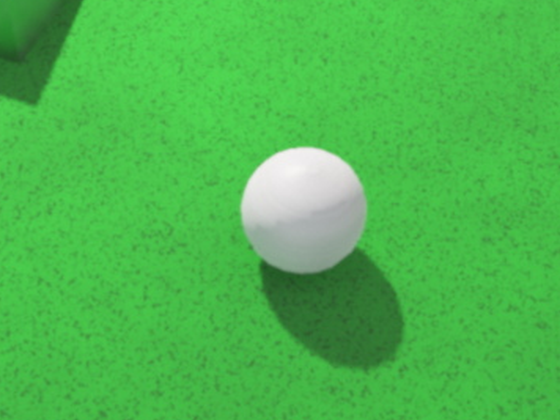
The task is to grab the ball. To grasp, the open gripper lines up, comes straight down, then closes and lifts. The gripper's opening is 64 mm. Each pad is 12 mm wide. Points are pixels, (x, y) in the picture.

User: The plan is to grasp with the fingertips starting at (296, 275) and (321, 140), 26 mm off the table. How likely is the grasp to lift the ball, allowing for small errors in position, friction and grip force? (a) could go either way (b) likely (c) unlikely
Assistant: b
